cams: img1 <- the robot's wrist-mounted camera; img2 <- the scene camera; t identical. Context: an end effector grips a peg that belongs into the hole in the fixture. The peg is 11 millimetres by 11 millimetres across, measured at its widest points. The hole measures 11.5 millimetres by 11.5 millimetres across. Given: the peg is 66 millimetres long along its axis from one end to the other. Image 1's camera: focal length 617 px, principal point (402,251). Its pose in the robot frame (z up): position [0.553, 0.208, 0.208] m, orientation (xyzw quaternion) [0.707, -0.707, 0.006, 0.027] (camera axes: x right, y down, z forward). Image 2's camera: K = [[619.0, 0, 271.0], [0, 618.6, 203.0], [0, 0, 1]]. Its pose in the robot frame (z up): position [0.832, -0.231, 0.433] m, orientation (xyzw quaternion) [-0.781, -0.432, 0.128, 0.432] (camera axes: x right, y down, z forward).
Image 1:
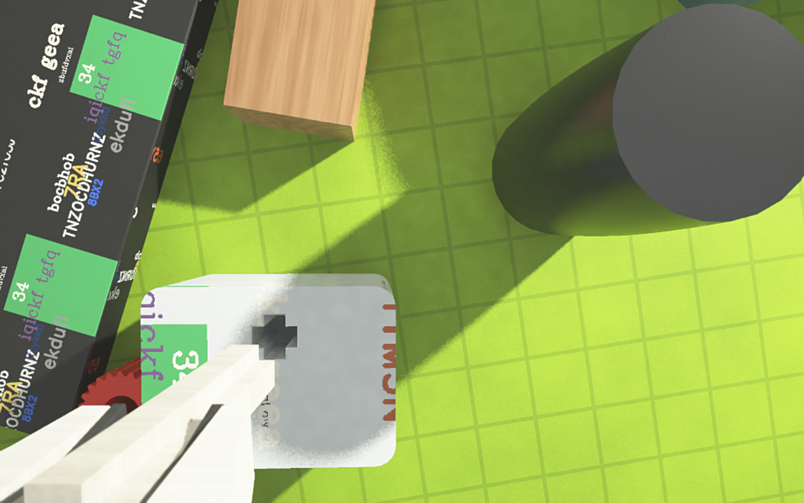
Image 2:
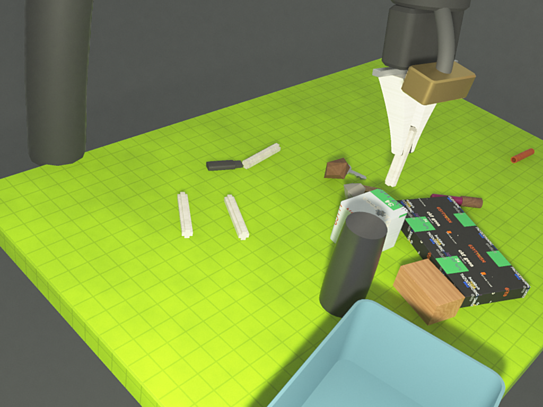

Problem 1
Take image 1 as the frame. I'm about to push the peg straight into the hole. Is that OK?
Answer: Not yet. Swing the peg's back end 3° right, pivoting on its tip. Move the peg 1 mm left. Then slide it straight in.
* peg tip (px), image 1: (245,373)
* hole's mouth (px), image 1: (274,337)
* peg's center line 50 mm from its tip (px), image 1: (132,475)
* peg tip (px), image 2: (390,183)
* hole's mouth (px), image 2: (380,212)
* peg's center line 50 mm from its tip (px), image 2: (406,142)
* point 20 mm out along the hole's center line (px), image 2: (385,198)
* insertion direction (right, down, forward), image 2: [-0.17, 0.79, 0.59]
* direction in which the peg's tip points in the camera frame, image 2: [-0.21, 0.80, 0.57]
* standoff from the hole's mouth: 39 mm
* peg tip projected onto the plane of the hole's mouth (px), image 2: (379,212)
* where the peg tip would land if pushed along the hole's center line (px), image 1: (277,338)

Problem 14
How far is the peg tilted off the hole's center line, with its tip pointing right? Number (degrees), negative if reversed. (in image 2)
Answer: -1

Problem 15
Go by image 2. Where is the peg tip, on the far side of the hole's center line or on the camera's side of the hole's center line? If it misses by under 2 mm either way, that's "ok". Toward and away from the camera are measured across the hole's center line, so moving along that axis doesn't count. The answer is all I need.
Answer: ok
